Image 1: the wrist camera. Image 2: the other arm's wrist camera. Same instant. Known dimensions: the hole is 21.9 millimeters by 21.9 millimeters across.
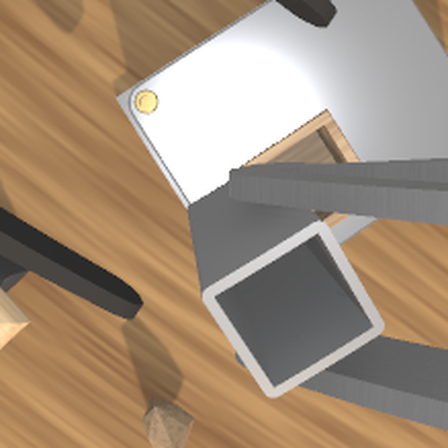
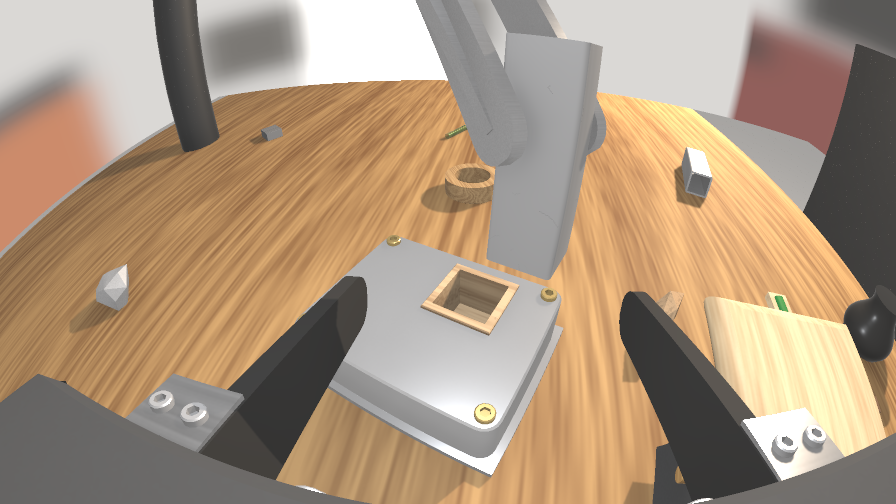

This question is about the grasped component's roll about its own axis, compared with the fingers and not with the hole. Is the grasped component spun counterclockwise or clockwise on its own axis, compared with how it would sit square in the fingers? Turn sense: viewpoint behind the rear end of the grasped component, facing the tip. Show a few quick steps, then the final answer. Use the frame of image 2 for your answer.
Across its tip, its midline runs from [498, 244] to [559, 264]
Square in the fingers, that would run from [508, 238] to [550, 270]
So it's rolled about 29° counterclockwise
=> counterclockwise
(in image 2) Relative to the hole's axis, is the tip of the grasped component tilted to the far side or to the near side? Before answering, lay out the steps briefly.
Tip at [528, 253]
50 mm back along its center line: [552, 85]
If it were straight, that would be at [547, 87]
The difference has a component of 5.1 px to the far side
At about 0.96 px/mm, that's 5.1 / 0.96 = 5.3 mm
Its rear end leans asin(5.3 / 50) = 6° that way, so its tip points to the near side
=> near side
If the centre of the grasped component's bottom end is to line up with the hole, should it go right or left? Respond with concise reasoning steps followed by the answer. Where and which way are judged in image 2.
Tip at [528, 253], hole at [471, 294]
Gap along the axis ≈ 31.1 mm
Pushed straight in, it lands at [517, 322]
Its miss has a component of 48.4 px right
Scale that way ≈ 2.7 px/mm
Offset = 48.4 / 2.7 = 17.9 mm
=> left
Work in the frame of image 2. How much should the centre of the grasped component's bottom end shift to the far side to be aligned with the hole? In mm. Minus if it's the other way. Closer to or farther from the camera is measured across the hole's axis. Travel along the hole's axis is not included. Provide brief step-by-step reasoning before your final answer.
Tip at [528, 253], hole at [471, 294]
Gap along the axis ≈ 31.1 mm
Pushed straight in, it lands at [517, 322]
Its miss has a component of 23.1 px to the near side
Scale that way ≈ 1.96 px/mm
Offset = 23.1 / 1.96 = 11.8 mm
=> 11.8
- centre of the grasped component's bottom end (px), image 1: [245, 221]
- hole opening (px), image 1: [312, 180]
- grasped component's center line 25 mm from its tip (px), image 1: [260, 248]
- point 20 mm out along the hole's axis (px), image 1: [324, 184]
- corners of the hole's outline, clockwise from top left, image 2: [460, 269], [509, 286], [485, 324], [432, 302]
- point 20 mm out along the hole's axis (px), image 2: [473, 253]
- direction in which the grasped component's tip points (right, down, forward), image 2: [-0.04, 0.84, 0.54]
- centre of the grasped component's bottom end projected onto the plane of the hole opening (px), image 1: [239, 207]
